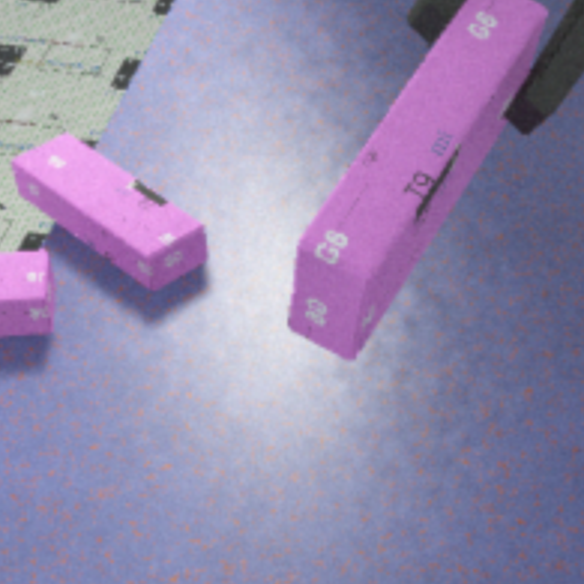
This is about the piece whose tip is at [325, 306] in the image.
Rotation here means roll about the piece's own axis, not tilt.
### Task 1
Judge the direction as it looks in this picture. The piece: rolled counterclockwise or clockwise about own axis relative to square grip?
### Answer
counterclockwise

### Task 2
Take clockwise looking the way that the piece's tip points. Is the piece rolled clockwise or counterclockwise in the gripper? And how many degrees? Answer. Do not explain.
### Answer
clockwise, 22 degrees

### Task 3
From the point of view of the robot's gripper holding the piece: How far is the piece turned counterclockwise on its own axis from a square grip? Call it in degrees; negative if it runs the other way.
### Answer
-22

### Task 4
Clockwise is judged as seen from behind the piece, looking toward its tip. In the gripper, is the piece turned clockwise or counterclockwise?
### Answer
clockwise
